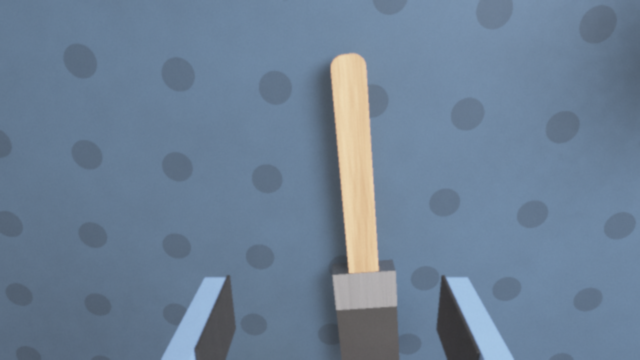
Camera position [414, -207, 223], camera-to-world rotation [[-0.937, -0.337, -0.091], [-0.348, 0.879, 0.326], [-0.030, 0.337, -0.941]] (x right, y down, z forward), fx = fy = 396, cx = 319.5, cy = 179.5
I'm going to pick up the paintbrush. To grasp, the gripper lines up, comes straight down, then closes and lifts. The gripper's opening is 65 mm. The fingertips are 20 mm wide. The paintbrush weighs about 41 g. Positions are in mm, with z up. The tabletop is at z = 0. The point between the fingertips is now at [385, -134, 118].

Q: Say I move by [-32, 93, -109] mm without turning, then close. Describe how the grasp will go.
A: A finger hits the paintbrush on the way in.
